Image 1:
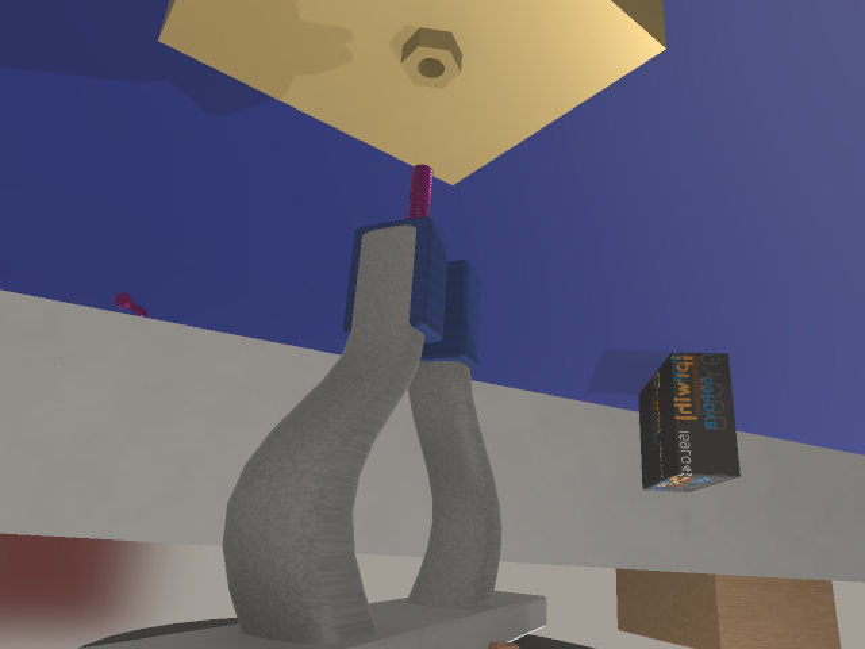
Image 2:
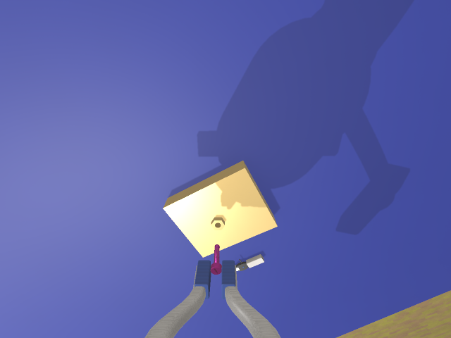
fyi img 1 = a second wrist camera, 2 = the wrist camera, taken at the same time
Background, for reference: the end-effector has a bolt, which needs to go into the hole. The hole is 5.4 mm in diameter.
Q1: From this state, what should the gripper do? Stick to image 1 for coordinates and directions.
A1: It's lined up and straight, so slide it straight in.

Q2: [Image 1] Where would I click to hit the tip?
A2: (422, 170)

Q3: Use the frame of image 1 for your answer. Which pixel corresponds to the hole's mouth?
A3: (431, 68)

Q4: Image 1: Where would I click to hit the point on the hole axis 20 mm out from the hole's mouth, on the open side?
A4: (423, 153)

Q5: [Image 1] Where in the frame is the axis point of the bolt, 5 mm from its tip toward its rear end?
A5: (420, 193)

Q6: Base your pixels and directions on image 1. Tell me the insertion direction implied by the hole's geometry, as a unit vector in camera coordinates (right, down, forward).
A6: [0.07, -0.94, 0.33]

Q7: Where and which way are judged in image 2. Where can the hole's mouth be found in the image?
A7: (217, 225)

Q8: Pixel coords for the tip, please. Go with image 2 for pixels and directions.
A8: (217, 246)

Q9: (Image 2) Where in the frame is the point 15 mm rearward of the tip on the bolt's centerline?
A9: (216, 262)

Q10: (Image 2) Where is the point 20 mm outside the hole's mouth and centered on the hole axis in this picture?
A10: (217, 242)

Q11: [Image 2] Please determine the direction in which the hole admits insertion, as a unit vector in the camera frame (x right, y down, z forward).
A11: [-0.01, -0.41, 0.91]

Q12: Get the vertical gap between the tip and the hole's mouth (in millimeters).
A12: 24

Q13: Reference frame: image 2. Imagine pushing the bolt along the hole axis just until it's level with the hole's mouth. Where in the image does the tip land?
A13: (217, 225)

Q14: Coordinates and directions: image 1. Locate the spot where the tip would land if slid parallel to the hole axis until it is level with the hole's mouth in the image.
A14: (431, 68)
